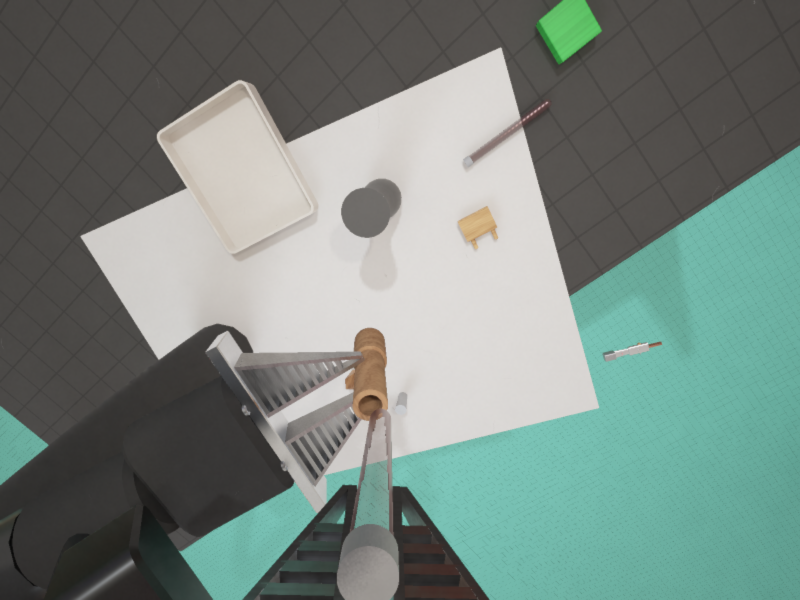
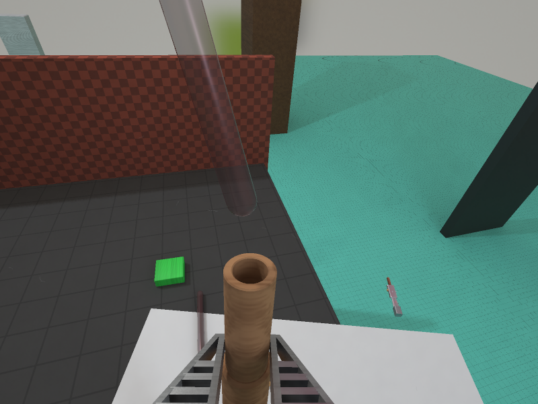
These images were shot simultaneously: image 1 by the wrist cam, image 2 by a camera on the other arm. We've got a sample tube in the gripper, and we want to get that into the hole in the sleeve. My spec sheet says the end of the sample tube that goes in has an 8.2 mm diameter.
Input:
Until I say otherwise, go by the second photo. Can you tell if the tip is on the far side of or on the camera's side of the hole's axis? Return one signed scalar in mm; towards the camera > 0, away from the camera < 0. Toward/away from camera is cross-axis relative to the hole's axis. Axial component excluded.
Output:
-5.3
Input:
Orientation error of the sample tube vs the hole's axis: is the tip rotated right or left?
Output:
Right
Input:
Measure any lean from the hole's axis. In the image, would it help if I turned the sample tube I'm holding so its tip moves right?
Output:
No
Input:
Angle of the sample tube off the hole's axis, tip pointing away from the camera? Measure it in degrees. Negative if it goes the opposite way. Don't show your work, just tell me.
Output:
-6
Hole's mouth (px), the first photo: (370, 406)
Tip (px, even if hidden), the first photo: (380, 416)
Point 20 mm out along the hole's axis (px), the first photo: (370, 434)
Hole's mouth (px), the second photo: (250, 269)
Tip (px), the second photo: (245, 214)
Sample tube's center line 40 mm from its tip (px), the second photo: (196, 51)
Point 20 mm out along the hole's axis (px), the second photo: (252, 208)
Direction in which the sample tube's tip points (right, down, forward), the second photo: [0.23, 0.88, 0.41]
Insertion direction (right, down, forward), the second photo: [-0.06, 0.87, 0.49]
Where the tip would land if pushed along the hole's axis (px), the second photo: (244, 256)
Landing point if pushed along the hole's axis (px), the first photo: (379, 397)
